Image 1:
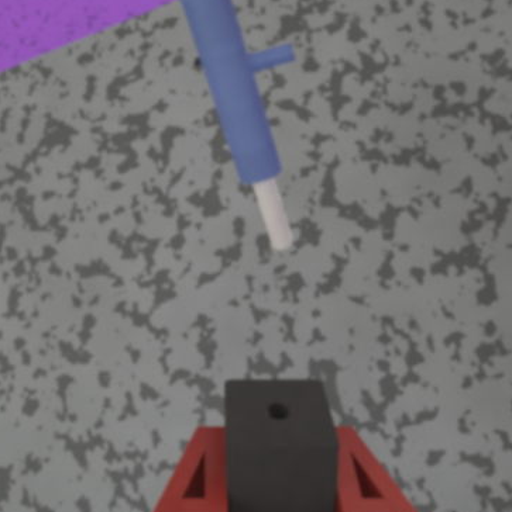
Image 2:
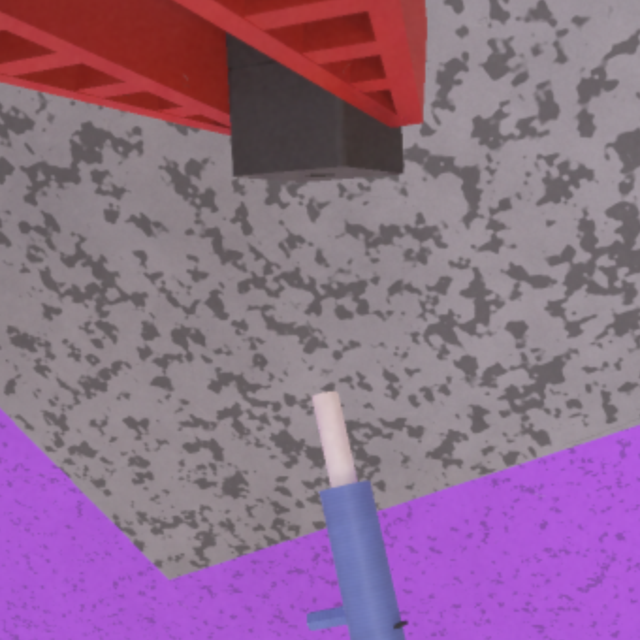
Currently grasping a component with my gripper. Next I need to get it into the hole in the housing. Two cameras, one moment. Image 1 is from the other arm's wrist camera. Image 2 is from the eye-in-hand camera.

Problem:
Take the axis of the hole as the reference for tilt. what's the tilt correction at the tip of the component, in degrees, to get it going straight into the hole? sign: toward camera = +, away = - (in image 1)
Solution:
+12°
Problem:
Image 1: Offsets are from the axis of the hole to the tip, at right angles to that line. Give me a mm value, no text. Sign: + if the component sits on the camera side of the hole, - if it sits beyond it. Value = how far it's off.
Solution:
1
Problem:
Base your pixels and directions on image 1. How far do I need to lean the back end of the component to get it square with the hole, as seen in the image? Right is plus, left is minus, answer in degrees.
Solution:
16°
